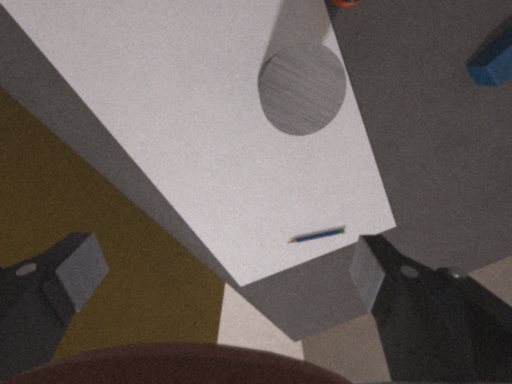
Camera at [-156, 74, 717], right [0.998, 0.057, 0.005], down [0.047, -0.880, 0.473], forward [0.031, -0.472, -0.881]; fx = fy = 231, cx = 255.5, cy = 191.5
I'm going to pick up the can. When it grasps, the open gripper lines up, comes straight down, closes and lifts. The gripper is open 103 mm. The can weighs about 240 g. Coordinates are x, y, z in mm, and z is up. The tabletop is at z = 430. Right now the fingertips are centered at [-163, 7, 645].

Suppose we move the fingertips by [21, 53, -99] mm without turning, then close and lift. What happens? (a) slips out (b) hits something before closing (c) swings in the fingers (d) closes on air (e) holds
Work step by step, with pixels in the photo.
Open fingertips: [198, 93] and [349, 95]
Their height above the table: 116 mm
Way in: clear.
The fingers overlap it by 18 mm from their tips.
Width at the pads: 55 mm
Once gripped, the pads press on it head-on.
Weight: about 240 g
Center of mass: [288, 85], 3 mm horizontally from the middle of where it's gripped
The pads can hold that.
Answer: e

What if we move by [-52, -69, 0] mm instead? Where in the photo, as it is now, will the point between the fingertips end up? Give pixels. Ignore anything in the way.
[133, 344]

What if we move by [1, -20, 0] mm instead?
[229, 286]

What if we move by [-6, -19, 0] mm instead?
[214, 284]

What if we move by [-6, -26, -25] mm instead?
[222, 255]
